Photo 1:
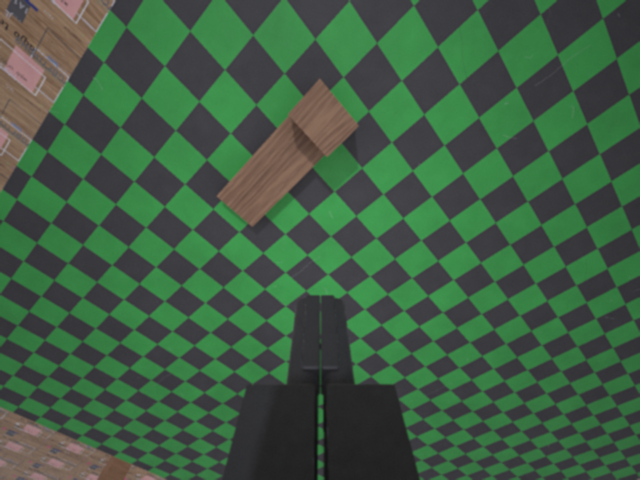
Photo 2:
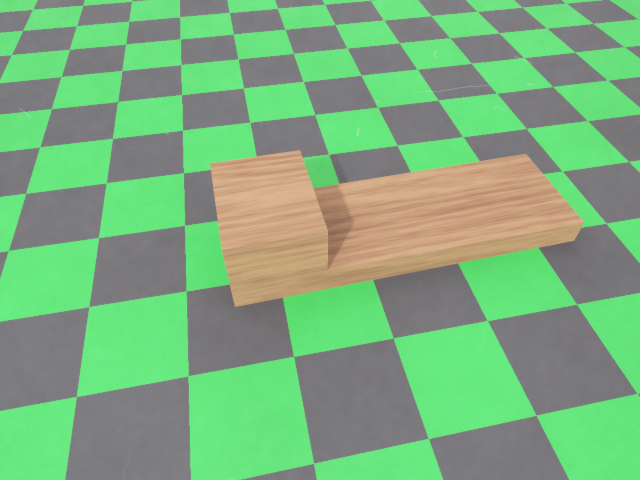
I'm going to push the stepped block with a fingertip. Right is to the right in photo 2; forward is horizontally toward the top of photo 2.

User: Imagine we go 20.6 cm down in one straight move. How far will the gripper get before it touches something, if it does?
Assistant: All the way
